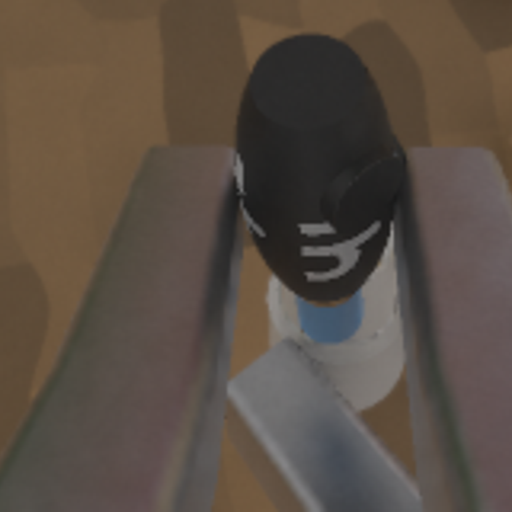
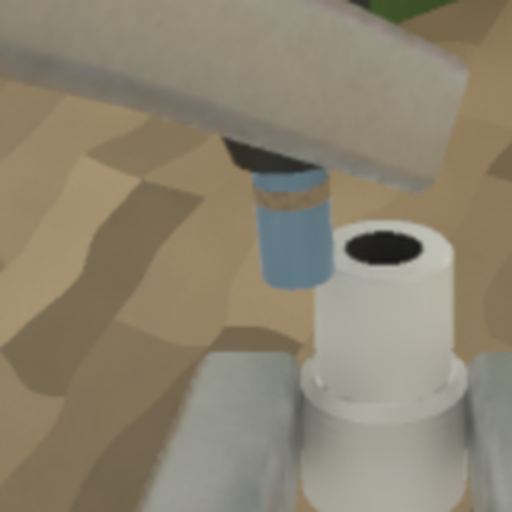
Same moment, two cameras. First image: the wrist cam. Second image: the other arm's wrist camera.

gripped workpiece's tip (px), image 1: (330, 314)
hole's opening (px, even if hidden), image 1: (340, 227)
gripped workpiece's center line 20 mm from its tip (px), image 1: (318, 192)
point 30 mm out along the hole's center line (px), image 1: (345, 28)
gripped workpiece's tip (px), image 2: (298, 274)
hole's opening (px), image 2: (383, 247)
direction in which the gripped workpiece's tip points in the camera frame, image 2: [0.06, 0.97, 0.24]
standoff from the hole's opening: 0.09 cm
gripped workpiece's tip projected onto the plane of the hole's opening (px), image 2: (298, 284)
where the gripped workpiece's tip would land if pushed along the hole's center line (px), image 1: (330, 319)
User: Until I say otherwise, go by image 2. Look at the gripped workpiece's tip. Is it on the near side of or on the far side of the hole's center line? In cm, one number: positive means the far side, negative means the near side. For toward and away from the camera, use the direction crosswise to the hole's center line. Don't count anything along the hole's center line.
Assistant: -0.66
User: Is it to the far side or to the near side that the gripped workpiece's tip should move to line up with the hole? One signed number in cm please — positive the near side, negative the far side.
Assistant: -0.66
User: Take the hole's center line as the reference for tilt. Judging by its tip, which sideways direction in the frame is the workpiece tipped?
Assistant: Right
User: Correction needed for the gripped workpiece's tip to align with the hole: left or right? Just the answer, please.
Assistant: right
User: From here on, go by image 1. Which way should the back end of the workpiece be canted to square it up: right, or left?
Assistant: It should be canted right.
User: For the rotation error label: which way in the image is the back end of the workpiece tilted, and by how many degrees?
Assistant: Left, 3.4°
